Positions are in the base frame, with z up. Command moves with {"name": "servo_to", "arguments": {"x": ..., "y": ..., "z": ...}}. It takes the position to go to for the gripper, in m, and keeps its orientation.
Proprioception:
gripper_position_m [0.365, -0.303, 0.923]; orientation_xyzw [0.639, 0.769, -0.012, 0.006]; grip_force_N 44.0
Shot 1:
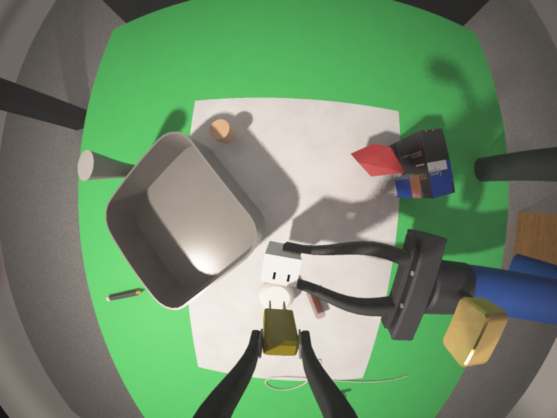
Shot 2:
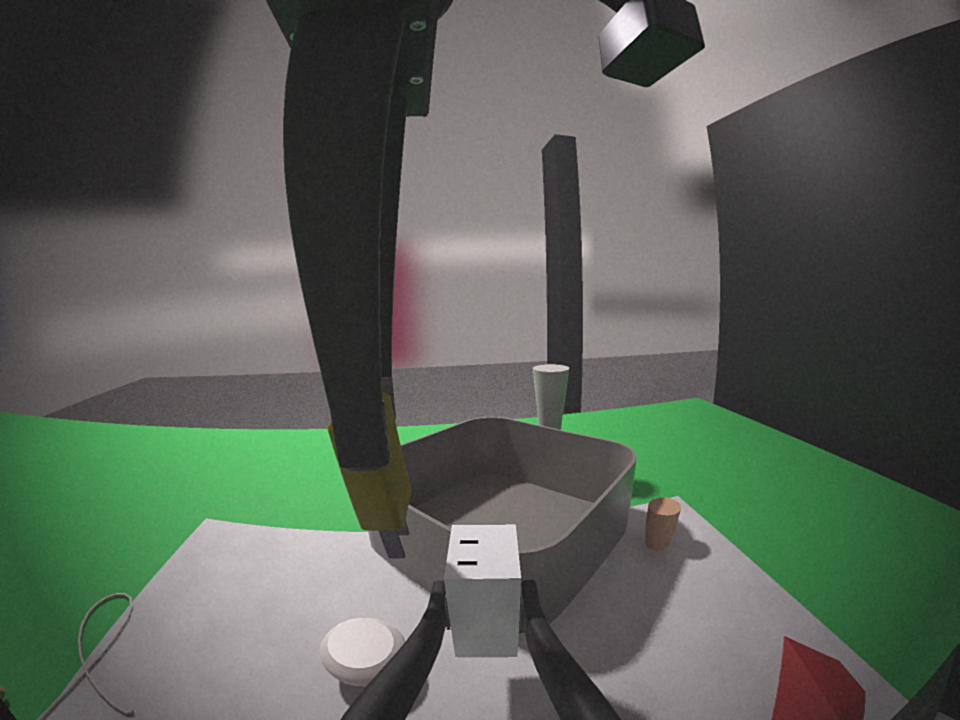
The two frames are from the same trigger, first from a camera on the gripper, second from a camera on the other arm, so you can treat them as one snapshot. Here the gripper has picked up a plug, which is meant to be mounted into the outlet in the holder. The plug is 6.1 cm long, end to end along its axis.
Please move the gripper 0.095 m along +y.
{"name": "servo_to", "arguments": {"x": 0.365, "y": -0.208, "z": 0.923}}
